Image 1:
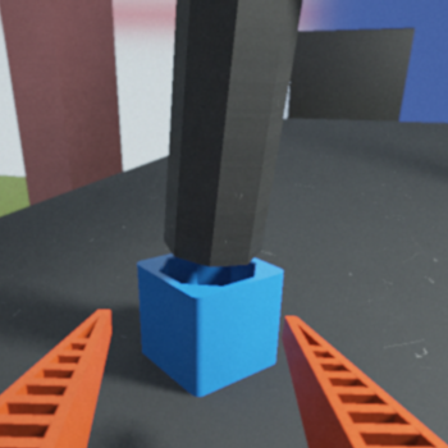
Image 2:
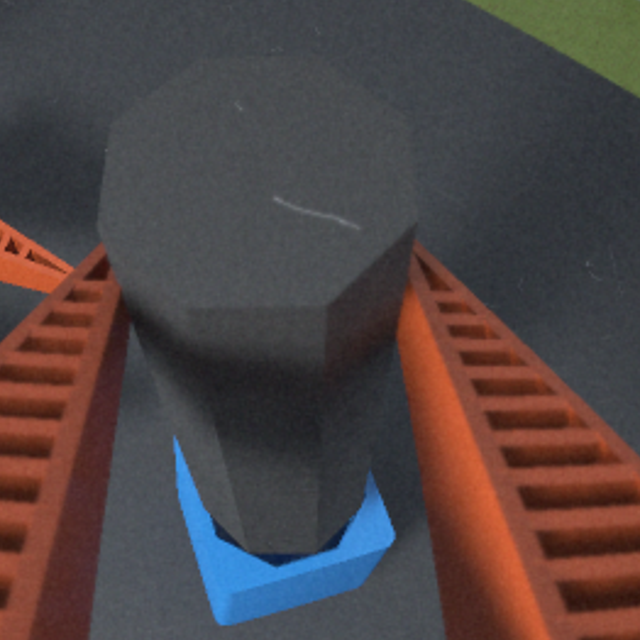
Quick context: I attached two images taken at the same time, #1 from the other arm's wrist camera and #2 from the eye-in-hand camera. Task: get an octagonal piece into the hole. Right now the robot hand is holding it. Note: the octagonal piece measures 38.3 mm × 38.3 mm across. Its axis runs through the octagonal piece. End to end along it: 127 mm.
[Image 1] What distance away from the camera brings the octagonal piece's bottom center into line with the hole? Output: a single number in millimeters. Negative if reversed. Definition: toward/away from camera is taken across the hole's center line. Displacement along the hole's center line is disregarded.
0
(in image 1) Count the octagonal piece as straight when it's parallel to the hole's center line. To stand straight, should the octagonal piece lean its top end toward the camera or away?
away
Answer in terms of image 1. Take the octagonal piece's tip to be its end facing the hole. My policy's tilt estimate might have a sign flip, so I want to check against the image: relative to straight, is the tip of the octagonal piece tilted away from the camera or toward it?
The tip is tilted away from the camera.
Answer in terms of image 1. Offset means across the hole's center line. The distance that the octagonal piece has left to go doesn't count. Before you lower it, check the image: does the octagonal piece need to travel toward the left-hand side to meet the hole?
Yes
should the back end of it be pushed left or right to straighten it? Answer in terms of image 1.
left
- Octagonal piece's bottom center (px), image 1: (212, 245)
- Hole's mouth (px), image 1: (208, 266)
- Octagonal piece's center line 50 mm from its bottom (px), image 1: (225, 121)
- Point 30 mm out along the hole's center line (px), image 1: (209, 197)
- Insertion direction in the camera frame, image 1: [0.00, 0.90, 0.43]
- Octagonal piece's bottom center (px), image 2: (282, 478)
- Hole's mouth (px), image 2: (282, 487)
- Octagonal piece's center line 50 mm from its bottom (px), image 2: (276, 404)
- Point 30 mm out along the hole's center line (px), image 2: (293, 443)
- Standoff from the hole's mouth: 10 mm
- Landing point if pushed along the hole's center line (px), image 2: (279, 491)
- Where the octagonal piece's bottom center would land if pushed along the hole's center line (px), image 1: (212, 267)
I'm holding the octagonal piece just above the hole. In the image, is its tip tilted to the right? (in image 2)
Yes
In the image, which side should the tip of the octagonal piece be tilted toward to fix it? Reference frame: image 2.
Left
